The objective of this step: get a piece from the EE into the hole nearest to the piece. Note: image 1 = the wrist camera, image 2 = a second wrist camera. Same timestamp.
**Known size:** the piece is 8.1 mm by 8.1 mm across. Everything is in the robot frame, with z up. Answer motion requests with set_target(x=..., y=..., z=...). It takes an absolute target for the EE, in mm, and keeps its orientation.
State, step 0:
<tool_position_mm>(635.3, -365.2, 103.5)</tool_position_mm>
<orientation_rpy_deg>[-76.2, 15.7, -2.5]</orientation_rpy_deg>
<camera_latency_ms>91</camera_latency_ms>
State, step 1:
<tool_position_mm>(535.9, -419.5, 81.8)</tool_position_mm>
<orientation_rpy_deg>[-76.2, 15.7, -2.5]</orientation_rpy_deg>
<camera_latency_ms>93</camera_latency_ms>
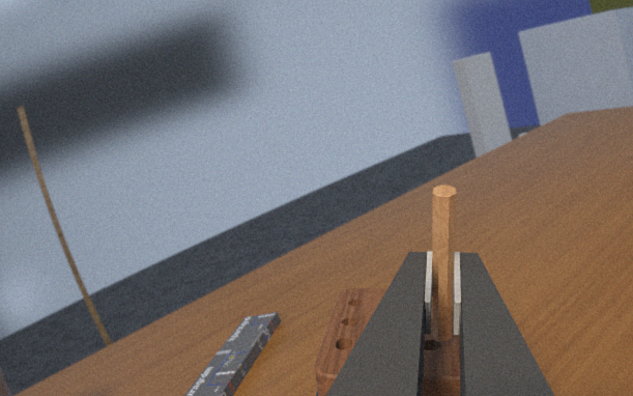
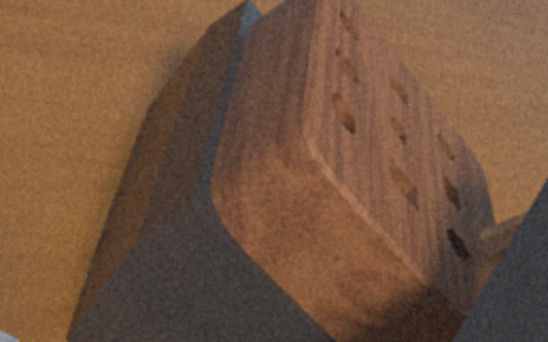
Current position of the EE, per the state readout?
(535.9, -419.5, 81.8)
